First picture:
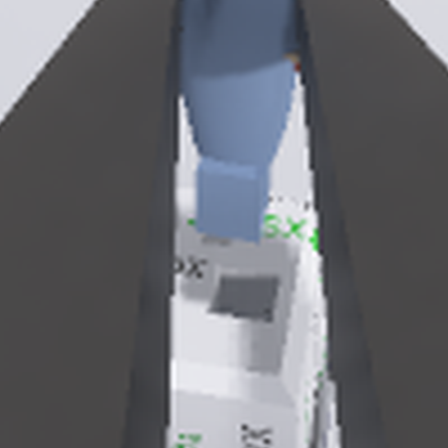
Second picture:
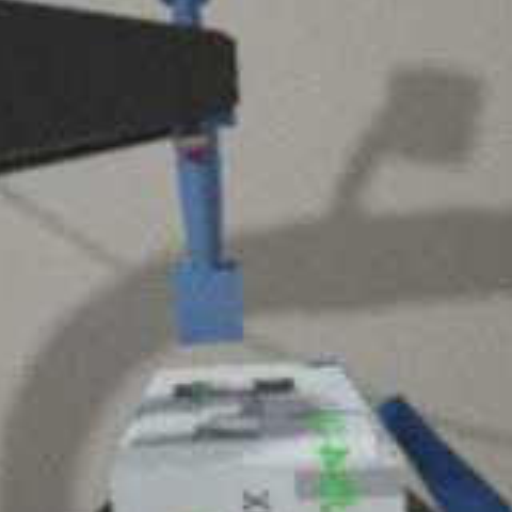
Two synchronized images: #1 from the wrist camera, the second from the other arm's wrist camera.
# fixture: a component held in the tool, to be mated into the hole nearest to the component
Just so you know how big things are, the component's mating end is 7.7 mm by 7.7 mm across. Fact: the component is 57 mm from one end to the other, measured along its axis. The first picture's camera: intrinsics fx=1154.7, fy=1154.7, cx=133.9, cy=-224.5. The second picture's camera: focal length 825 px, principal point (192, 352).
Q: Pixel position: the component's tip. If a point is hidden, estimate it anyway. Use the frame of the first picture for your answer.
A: (232, 217)
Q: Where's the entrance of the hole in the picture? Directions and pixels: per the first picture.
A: (244, 293)
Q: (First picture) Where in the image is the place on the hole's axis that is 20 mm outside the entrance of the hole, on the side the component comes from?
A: (239, 155)
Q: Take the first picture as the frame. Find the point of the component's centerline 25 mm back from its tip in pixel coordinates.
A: (237, 35)
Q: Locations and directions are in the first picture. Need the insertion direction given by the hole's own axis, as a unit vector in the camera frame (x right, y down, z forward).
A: [0.06, 0.95, 0.30]
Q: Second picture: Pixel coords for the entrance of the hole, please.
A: (225, 429)
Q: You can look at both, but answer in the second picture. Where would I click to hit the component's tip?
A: (212, 337)
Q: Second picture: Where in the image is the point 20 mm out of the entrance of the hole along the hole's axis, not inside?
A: (215, 273)
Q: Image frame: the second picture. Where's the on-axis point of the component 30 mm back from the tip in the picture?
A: (192, 90)
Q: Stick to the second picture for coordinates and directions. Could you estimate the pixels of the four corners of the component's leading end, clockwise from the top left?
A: (184, 333), (242, 329), (242, 341), (180, 346)
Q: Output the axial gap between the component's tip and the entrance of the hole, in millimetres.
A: 11.9 mm
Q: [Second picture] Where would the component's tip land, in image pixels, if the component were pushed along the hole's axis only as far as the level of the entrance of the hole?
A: (218, 428)
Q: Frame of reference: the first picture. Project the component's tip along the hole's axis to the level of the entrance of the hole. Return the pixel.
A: (236, 298)
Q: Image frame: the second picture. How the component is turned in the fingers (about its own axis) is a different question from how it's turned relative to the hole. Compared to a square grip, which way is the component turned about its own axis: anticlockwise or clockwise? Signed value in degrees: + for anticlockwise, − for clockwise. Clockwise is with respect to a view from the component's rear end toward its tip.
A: -11
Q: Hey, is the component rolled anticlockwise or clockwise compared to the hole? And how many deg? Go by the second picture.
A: 0°
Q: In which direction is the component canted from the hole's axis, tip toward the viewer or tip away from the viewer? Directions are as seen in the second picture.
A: away
